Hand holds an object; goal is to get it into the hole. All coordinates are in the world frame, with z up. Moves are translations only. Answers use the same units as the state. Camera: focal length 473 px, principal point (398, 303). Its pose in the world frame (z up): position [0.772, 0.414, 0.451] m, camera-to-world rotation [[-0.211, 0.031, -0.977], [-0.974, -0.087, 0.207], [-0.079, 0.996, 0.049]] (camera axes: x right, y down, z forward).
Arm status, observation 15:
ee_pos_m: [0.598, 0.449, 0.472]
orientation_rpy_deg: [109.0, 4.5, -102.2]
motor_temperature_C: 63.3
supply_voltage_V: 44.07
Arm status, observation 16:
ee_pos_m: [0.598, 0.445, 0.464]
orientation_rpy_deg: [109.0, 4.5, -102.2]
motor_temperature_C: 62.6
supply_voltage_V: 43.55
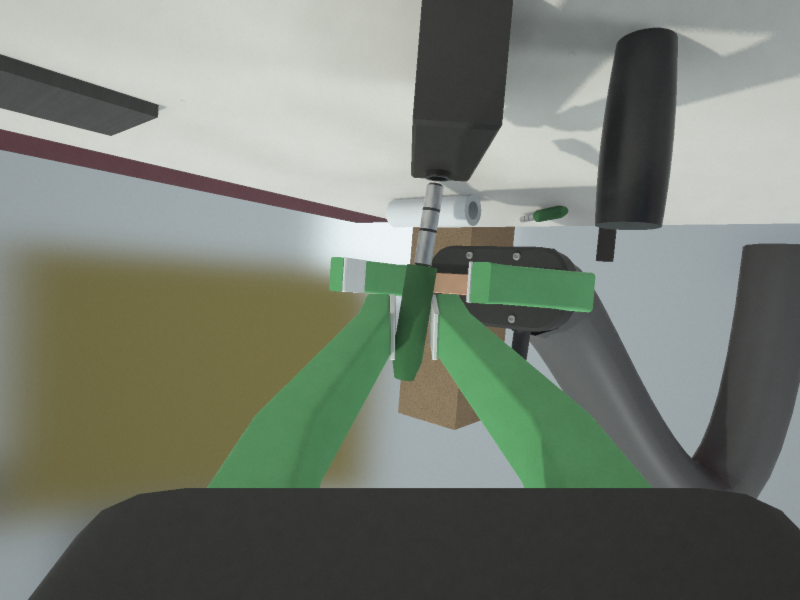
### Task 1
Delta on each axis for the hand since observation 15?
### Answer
[0.000, -0.004, -0.008]
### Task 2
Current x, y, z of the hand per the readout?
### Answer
[0.598, 0.445, 0.464]
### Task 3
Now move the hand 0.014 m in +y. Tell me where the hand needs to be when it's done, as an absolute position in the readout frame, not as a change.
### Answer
[0.598, 0.459, 0.464]
